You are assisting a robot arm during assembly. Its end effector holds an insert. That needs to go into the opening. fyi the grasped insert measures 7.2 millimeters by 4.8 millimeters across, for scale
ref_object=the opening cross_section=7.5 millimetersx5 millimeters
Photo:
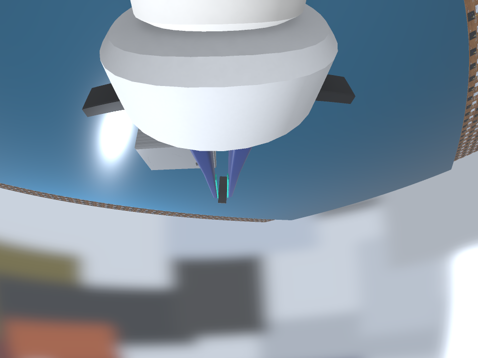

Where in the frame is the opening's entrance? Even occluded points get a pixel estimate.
[200, 163]

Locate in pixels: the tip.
[223, 176]

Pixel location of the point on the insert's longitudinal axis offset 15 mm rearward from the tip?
[222, 193]

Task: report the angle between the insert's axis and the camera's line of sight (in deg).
80

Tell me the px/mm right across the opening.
1.2

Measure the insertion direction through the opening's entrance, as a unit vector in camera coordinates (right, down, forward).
[-0.06, -0.94, 0.34]

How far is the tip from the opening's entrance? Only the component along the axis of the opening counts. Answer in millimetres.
1.9 mm

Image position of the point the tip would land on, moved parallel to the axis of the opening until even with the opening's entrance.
[223, 175]

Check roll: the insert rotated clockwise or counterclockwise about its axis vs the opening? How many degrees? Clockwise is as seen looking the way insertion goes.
Can't tell exactly from this view: probably between 39° clockwise and 20° counterclockwise. A closer look or another angle would help.

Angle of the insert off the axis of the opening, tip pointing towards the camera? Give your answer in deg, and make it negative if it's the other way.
11

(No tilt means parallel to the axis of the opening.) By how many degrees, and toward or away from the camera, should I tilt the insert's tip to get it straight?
11 degrees, away from the camera.

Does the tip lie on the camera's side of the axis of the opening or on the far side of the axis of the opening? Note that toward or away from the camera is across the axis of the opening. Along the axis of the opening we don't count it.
far side

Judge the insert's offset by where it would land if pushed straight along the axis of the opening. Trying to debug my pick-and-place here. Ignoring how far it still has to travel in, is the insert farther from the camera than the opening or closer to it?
Farther

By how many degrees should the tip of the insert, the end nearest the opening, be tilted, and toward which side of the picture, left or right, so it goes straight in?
5° to the left

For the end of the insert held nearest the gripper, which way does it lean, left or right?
left
